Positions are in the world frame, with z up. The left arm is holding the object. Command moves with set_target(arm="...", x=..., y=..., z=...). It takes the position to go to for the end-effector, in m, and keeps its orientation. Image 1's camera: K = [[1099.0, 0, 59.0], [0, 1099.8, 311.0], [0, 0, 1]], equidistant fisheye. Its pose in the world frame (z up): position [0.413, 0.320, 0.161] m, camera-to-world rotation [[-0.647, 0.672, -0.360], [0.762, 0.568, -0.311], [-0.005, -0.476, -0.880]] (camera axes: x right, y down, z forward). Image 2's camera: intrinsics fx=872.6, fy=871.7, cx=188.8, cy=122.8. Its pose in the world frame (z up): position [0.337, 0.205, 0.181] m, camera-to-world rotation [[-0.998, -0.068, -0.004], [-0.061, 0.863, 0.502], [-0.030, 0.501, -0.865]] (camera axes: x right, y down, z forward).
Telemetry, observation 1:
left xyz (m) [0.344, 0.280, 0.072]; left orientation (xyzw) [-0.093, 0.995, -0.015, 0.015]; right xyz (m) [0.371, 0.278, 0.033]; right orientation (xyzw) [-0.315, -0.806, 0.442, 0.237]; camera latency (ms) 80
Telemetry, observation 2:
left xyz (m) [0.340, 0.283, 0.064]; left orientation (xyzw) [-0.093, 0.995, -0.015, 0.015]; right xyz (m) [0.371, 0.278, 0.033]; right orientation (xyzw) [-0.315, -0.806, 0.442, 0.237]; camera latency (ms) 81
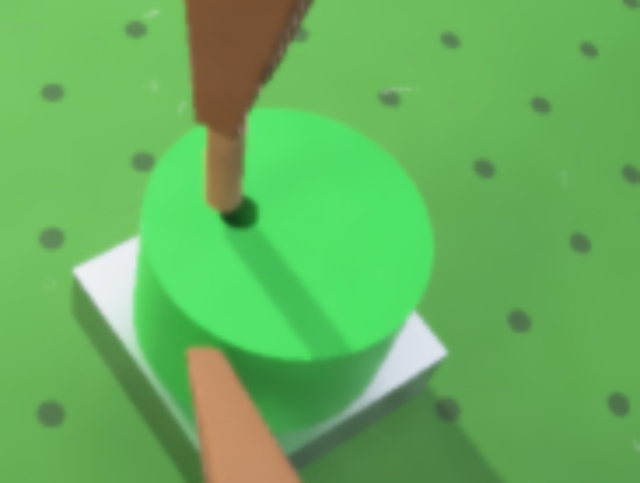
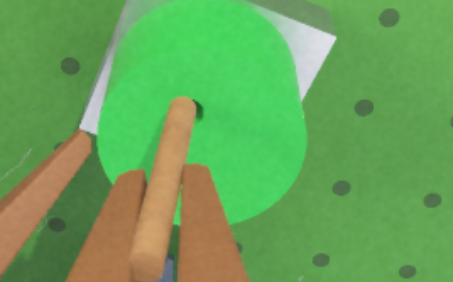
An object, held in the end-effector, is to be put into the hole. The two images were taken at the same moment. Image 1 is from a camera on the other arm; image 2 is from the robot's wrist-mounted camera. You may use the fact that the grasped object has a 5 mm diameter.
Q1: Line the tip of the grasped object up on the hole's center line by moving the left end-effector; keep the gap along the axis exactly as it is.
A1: set_target(arm="left", x=0.339, y=0.285, z=0.064)
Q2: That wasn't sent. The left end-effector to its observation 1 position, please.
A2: set_target(arm="left", x=0.344, y=0.280, z=0.072)
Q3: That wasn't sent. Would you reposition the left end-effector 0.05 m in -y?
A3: set_target(arm="left", x=0.340, y=0.233, z=0.064)
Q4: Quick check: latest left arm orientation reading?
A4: [-0.093, 0.995, -0.015, 0.015]
